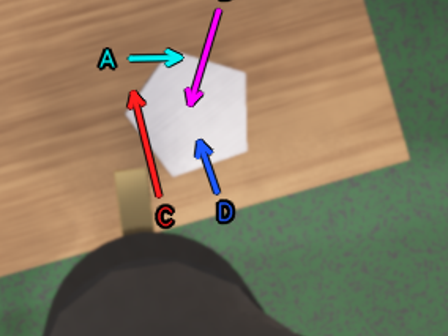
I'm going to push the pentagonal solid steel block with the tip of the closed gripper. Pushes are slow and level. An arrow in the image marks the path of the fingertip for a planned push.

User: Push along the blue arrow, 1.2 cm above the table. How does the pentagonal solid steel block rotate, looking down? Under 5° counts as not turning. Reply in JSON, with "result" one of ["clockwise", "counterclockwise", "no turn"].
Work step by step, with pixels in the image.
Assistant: The push goes from (217, 192) to (199, 142).
In the image, it goes mostly up.
The center of mass is at (189, 112).
The push's line passes through the center of mass.
Pushing up, through the center of mass, slides it with almost no turn.
Answer: {"result": "no turn"}
